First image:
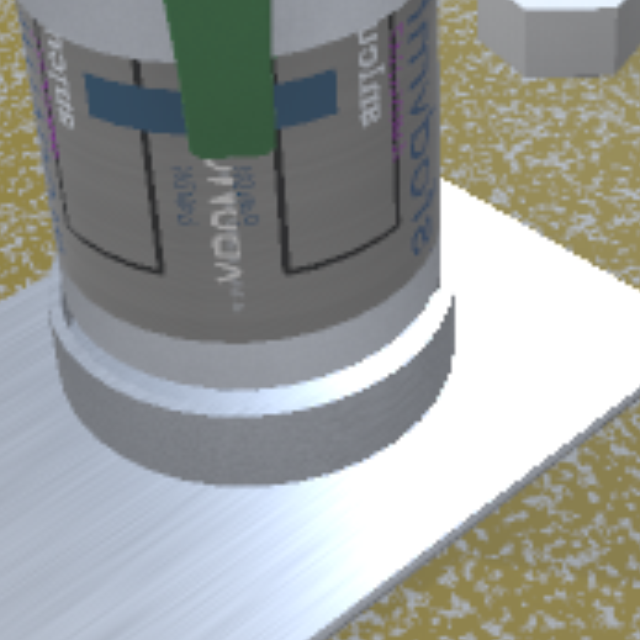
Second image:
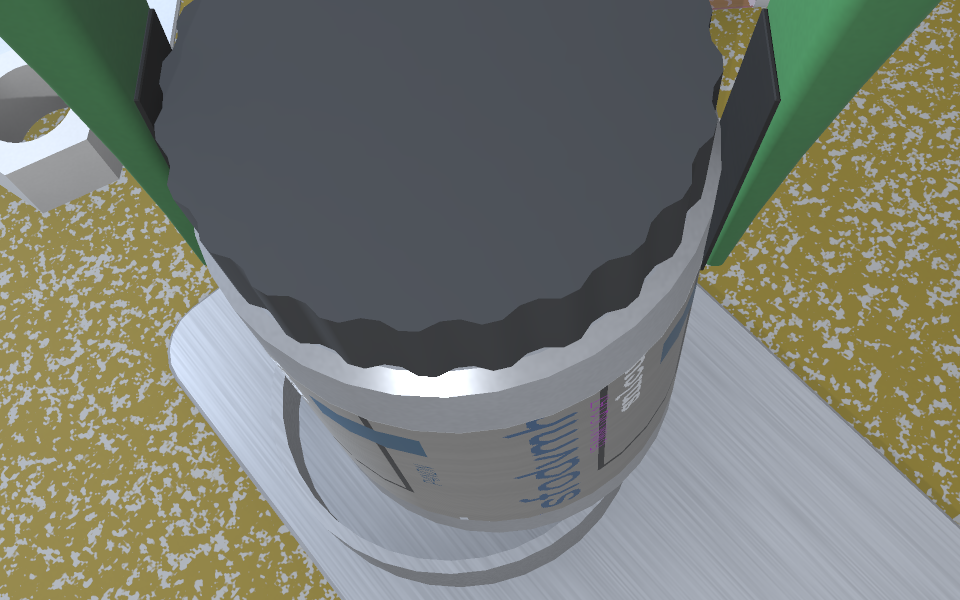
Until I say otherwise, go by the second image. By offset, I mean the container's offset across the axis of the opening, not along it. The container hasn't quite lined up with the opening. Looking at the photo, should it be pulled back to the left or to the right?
It should be pulled back to the left.
